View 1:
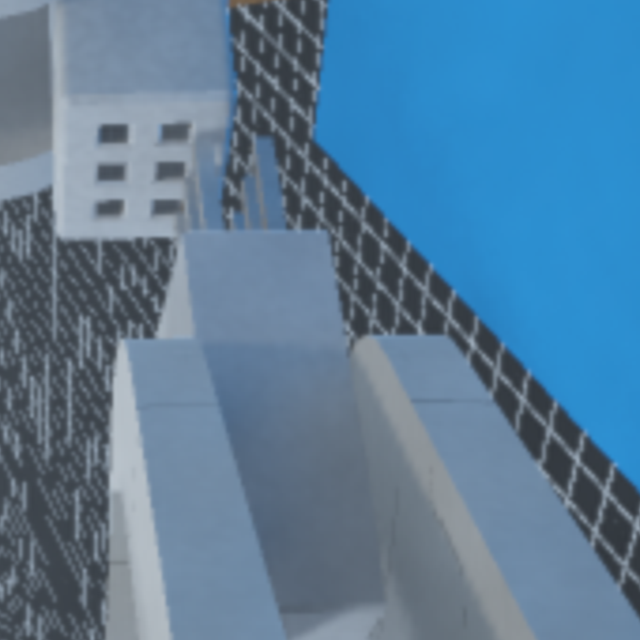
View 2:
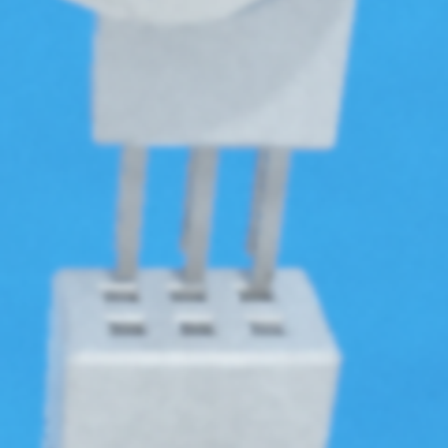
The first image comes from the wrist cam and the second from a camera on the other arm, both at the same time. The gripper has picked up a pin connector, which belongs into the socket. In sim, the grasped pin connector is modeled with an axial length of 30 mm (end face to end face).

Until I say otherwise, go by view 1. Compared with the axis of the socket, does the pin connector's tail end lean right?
yes

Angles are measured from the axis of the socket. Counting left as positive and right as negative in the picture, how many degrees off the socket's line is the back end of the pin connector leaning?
-2°

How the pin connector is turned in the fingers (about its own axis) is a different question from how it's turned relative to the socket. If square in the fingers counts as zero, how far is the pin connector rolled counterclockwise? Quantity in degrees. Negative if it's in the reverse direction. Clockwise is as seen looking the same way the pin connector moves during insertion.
-4

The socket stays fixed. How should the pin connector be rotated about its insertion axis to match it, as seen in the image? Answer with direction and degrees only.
counterclockwise 4 degrees

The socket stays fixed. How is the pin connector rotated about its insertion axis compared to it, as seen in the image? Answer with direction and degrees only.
clockwise 4 degrees

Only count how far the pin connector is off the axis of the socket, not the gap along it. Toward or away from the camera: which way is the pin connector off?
Away from the camera

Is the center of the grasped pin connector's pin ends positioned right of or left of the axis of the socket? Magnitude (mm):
right, 4.6 mm

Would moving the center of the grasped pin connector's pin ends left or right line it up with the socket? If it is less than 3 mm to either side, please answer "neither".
left
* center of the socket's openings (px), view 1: (142, 174)
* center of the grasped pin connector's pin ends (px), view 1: (221, 181)
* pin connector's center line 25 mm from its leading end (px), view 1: (272, 560)
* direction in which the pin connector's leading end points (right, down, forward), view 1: [-0.03, -0.88, 0.47]
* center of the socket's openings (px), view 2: (192, 308)
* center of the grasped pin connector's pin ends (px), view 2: (191, 262)
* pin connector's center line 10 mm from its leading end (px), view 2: (211, 74)
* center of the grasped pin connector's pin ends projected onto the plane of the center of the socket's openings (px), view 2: (191, 267)
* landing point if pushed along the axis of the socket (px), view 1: (220, 178)
